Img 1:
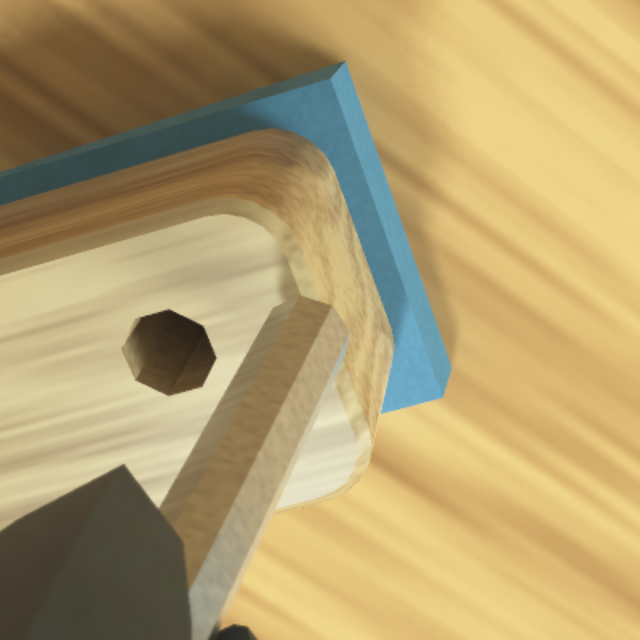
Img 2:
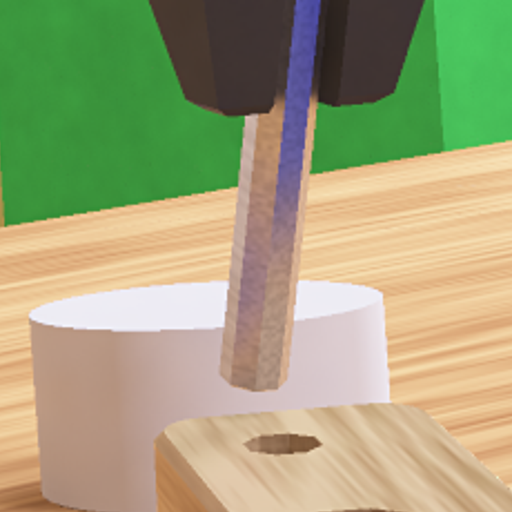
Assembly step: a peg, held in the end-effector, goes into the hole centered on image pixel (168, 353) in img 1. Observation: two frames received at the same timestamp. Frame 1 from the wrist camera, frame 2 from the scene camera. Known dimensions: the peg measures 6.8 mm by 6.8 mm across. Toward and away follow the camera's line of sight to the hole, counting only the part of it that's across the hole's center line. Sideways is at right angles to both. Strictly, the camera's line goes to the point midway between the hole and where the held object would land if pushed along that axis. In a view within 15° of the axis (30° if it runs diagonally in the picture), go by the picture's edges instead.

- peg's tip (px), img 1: (309, 331)
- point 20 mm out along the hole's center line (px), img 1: (103, 465)
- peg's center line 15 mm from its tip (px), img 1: (255, 437)
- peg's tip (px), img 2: (252, 379)
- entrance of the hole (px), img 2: (282, 444)
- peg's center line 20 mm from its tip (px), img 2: (271, 207)
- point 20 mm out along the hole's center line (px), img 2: (274, 257)
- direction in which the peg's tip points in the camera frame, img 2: [-0.05, 0.96, 0.29]
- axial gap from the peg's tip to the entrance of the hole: 4 mm
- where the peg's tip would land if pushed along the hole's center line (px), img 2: (254, 411)
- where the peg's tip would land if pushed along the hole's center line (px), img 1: (315, 314)

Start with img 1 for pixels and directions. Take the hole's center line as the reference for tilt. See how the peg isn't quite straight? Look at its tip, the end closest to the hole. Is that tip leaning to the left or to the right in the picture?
Right

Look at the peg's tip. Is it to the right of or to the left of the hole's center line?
right

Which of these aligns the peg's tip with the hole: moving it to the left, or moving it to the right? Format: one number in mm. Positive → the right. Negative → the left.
-10

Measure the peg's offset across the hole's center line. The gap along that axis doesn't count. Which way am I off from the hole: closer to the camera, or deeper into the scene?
Closer to the camera.

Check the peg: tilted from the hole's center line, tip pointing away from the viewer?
no

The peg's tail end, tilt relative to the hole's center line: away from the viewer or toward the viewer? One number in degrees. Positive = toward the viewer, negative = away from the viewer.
-11.1

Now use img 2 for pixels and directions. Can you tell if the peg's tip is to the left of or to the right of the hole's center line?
left

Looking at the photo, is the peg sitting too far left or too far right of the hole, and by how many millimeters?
Too far left, 3 mm

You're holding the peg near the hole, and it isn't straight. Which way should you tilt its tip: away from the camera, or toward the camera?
toward
